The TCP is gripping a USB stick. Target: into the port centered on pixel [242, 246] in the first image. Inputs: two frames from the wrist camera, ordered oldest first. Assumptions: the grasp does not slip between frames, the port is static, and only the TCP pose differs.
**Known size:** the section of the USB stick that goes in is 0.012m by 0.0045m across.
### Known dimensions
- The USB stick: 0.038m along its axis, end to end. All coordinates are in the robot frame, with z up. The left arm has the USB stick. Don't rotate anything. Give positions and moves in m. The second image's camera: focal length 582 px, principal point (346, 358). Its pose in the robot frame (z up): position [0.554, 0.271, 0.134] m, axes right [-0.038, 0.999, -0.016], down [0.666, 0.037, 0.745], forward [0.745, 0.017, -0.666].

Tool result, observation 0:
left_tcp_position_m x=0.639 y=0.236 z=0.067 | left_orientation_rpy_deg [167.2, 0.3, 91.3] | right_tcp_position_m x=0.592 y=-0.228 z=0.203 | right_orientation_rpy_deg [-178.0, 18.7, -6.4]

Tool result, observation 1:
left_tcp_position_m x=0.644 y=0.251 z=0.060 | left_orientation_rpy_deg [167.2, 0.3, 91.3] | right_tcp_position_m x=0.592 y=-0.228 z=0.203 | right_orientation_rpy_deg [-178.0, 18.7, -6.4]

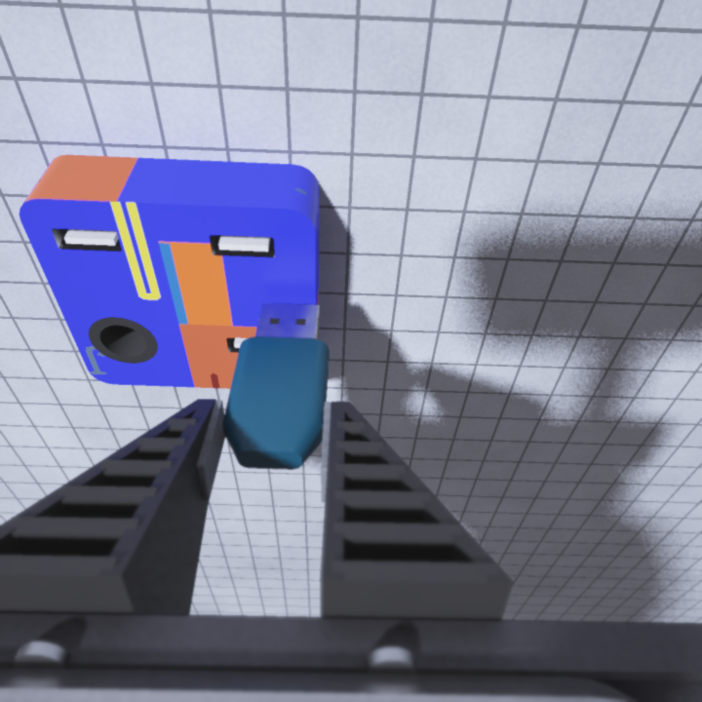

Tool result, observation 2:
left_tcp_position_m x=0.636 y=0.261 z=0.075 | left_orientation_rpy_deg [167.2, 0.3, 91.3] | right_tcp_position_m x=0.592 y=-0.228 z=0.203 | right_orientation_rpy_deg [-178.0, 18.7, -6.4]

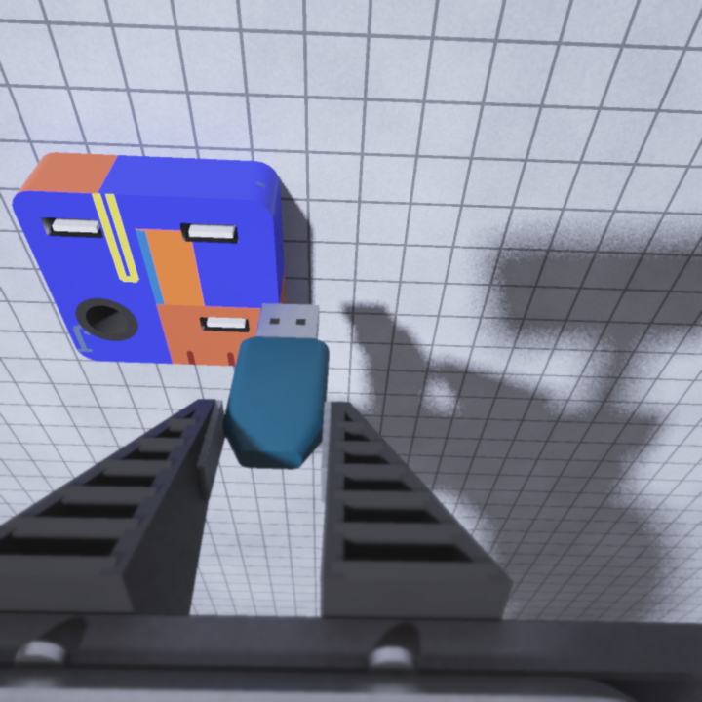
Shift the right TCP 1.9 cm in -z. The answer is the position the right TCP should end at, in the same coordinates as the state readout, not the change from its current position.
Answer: x=0.592 y=-0.228 z=0.184
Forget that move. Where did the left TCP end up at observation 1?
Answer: x=0.644 y=0.251 z=0.060
